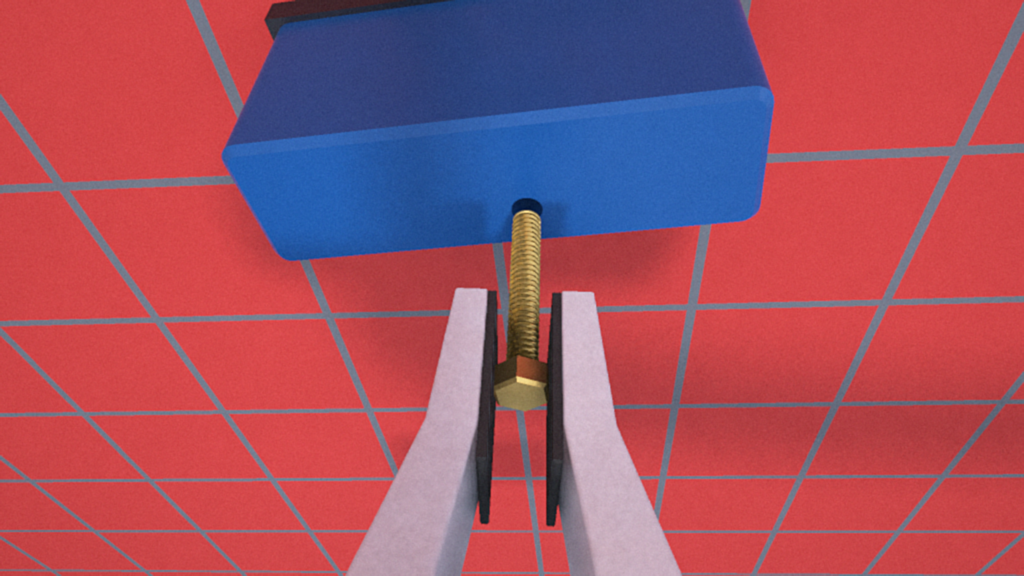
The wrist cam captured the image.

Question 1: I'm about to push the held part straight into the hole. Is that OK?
Yes. It's lined up and straight, so slide it straight in.
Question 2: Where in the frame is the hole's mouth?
(527, 209)
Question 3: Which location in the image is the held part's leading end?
(526, 219)
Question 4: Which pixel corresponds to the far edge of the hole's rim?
(526, 221)
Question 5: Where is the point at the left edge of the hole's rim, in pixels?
(511, 209)
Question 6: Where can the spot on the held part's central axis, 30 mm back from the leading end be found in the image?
(522, 361)
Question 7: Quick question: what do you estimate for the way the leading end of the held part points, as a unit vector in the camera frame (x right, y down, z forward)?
[0.03, -0.76, 0.65]
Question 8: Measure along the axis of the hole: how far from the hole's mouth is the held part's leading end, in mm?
2.9 mm
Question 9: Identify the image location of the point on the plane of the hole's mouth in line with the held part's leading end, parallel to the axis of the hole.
(527, 208)
